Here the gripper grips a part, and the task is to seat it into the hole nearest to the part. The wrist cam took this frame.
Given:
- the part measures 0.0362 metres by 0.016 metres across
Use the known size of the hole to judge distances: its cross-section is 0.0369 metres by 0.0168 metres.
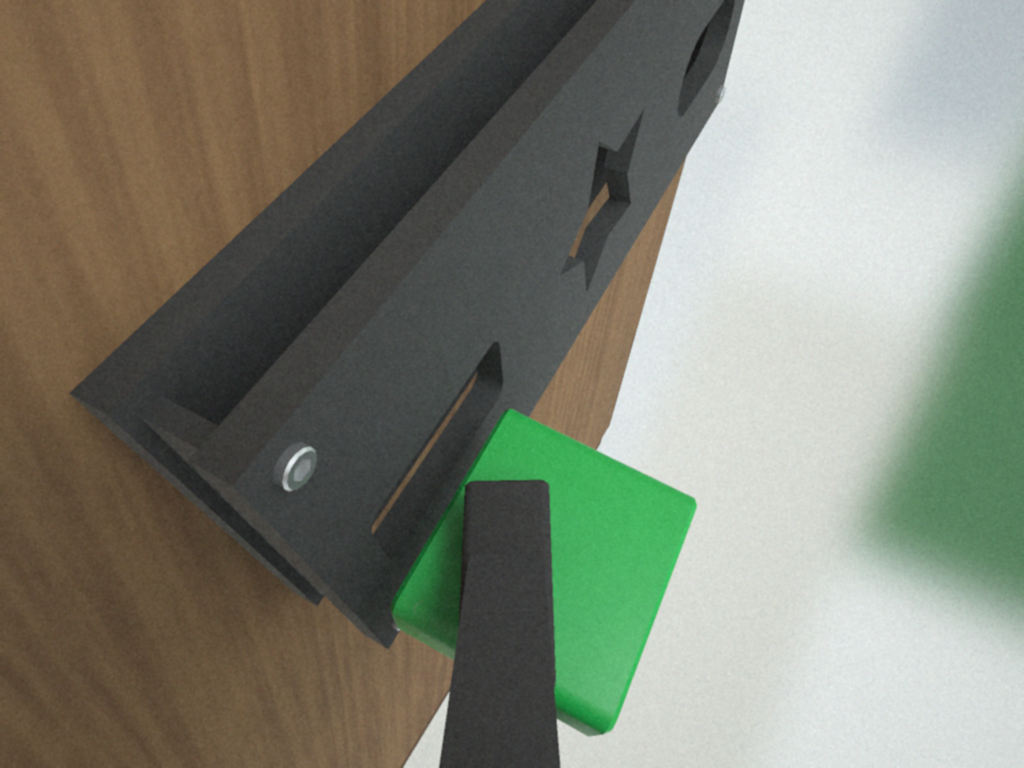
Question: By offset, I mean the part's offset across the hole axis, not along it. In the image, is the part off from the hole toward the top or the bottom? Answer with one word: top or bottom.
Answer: bottom

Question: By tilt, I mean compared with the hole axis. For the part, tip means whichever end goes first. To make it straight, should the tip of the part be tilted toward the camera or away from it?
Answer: The tip should be tilted 8° away from the camera.

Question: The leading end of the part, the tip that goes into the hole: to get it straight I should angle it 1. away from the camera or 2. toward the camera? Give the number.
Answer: 1

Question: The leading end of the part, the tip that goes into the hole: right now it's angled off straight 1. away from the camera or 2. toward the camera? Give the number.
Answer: 2
